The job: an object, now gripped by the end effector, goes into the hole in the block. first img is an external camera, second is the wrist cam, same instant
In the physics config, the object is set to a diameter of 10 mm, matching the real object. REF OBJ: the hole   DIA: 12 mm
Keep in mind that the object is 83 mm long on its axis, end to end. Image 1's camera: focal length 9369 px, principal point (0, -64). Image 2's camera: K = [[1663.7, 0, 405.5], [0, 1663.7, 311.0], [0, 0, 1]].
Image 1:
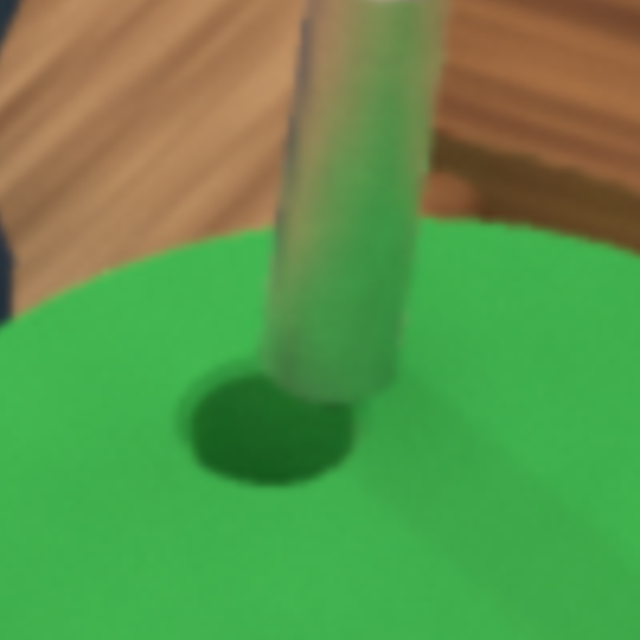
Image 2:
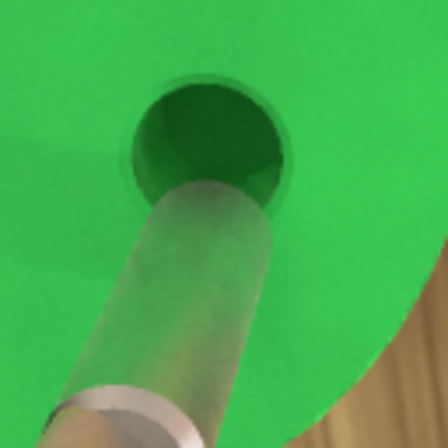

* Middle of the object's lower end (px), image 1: (326, 369)
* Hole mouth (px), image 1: (272, 419)
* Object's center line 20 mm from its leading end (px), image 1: (358, 145)
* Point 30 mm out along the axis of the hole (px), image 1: (267, 93)
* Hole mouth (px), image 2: (206, 160)
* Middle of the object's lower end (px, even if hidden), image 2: (210, 235)
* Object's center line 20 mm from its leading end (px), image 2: (168, 343)
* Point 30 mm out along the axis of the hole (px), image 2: (155, 262)
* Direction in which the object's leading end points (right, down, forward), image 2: [0.04, -0.41, 0.91]
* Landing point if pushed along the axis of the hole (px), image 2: (211, 233)
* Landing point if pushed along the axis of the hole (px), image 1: (326, 376)
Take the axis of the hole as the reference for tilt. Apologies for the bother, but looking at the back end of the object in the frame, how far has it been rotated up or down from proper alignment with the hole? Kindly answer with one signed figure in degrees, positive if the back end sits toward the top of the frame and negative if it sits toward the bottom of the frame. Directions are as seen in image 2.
-7°
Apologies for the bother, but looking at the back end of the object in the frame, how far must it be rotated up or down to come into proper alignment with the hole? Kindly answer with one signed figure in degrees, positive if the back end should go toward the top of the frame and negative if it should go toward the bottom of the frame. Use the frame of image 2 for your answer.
+7°
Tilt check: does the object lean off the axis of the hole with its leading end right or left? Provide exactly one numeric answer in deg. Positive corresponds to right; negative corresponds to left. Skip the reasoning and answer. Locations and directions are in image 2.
3
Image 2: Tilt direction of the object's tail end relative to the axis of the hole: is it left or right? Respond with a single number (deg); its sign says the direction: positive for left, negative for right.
3
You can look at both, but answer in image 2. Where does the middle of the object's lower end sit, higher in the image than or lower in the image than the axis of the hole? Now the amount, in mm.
5.9 mm lower
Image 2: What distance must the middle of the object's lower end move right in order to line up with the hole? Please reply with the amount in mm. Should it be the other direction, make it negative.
-0.2
